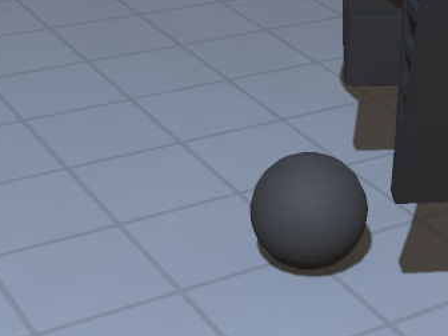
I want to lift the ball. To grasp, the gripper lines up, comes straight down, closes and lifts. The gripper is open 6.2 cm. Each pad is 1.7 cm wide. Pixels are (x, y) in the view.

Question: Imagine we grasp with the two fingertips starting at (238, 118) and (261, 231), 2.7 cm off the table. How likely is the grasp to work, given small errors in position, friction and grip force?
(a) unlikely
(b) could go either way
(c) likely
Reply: a
